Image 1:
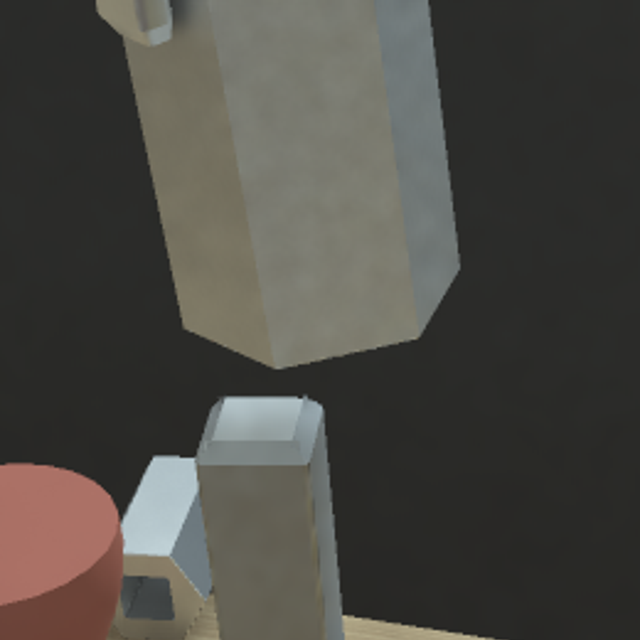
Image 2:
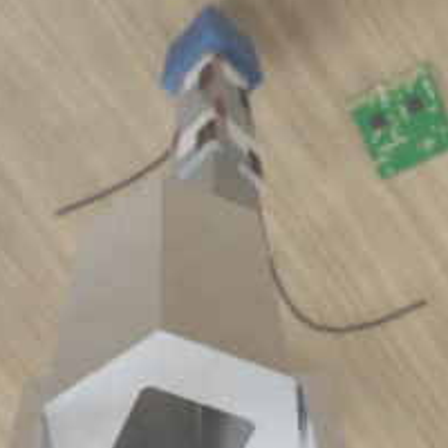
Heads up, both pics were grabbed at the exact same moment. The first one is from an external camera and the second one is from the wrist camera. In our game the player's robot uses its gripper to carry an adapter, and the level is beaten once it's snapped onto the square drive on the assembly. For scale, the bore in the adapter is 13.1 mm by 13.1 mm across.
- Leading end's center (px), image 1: (323, 300)
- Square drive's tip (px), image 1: (258, 419)
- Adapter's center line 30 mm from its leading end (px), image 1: (277, 22)
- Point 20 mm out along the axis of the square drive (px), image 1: (238, 254)
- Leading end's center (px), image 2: (174, 266)
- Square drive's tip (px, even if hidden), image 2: (218, 260)
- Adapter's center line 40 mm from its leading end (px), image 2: (177, 433)
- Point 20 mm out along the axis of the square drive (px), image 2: (220, 314)
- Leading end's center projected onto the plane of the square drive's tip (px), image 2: (177, 232)
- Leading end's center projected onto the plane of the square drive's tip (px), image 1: (333, 414)

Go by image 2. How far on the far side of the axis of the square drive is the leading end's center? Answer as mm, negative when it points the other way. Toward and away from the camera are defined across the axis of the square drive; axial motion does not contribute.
-4.8

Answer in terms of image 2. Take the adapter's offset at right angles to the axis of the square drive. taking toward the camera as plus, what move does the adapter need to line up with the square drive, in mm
-4.8 mm

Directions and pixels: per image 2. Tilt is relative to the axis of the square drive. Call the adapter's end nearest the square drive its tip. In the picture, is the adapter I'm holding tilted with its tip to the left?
Yes

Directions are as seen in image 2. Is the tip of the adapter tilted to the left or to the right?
The tip is tilted to the left.

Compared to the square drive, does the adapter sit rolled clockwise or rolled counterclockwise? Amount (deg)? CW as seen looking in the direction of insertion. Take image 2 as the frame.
Counterclockwise, 18.8°

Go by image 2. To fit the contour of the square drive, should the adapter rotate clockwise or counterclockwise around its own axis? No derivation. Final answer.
Clockwise

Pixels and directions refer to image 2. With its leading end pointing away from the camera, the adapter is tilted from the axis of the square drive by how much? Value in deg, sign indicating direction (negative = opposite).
-3.6

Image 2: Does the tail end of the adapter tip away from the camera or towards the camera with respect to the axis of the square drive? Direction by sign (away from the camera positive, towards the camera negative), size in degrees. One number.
3.6
